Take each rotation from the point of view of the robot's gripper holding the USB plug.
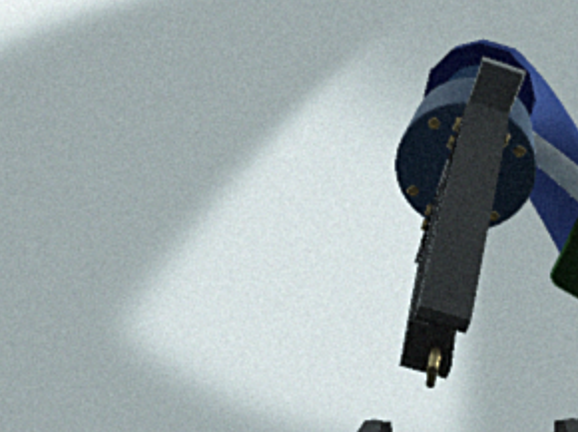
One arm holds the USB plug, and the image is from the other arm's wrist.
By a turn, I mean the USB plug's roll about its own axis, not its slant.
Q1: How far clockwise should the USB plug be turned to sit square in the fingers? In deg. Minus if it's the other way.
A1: -10
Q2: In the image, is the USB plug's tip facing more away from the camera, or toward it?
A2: Toward
